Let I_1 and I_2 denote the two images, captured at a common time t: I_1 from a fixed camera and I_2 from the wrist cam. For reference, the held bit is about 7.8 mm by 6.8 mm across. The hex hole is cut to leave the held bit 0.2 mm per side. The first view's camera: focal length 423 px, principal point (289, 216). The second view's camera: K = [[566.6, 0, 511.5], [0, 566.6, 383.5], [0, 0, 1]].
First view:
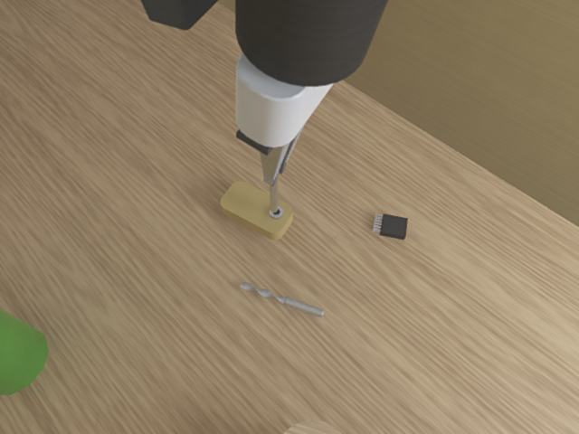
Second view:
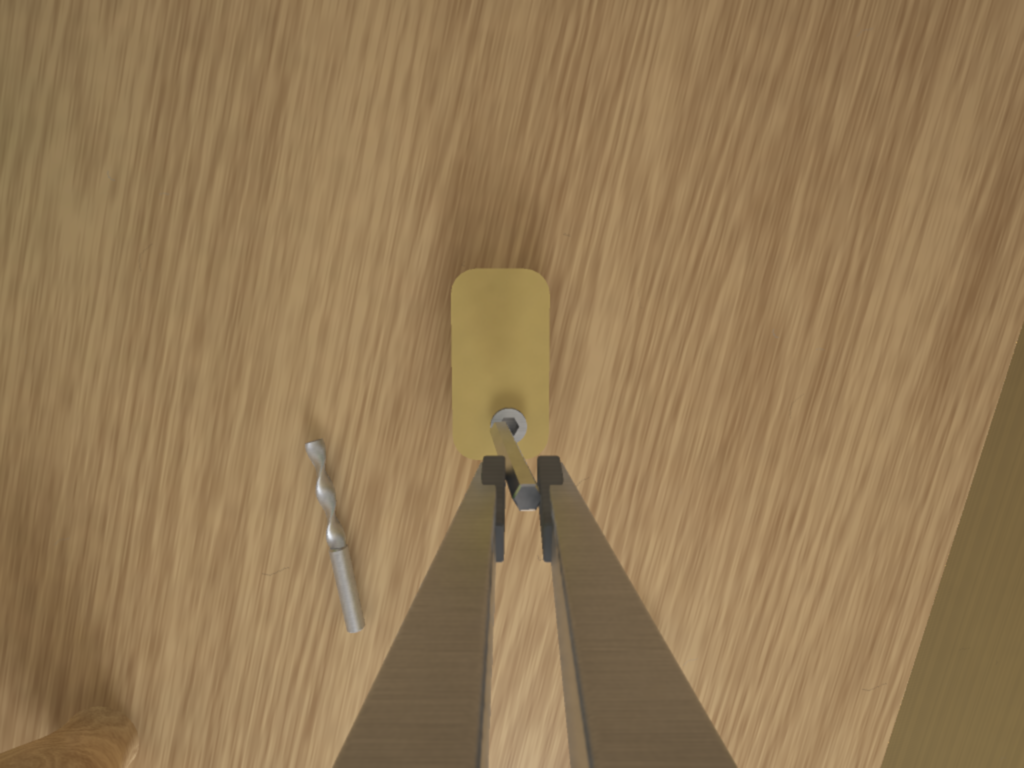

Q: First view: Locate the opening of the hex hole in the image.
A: (276, 211)
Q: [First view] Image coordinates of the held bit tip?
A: (273, 209)
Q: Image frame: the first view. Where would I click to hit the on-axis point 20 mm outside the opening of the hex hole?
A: (275, 201)
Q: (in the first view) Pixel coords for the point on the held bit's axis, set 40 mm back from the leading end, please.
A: (274, 186)
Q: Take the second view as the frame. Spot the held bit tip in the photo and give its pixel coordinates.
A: (499, 430)
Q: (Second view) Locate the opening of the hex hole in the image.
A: (508, 426)
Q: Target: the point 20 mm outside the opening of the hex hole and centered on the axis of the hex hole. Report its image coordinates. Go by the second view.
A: (511, 437)
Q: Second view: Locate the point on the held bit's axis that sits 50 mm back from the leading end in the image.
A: (515, 468)
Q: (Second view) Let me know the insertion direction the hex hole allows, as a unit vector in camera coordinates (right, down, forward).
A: [-0.05, -0.11, 0.99]
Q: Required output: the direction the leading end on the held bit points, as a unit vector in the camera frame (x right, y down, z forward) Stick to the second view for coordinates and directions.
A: [-0.11, -0.14, 0.98]
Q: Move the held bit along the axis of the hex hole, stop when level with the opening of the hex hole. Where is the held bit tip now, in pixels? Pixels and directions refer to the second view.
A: (499, 425)
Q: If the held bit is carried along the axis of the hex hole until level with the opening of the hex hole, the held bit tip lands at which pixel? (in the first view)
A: (274, 214)
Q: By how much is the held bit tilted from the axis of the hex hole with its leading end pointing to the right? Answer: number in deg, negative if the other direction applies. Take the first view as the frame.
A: -3.4
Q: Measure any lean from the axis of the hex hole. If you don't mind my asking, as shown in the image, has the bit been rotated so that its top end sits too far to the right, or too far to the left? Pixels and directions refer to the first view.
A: Its top end sits 3.4° too far to the right.
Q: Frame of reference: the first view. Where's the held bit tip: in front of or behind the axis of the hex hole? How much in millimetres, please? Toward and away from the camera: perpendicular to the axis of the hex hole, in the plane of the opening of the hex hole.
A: in front, 2.7 mm
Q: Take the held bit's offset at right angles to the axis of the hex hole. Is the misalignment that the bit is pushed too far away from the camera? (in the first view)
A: No
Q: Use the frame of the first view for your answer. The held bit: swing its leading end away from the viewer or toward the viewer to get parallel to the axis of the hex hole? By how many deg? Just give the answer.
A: away, 2.2 degrees
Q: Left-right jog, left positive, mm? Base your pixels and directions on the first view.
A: -2.5 mm
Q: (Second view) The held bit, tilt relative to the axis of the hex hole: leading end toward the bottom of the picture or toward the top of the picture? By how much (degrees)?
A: up, 1.4 degrees
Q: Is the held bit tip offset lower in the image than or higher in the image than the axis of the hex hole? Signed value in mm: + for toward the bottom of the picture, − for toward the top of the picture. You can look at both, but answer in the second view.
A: -0.4
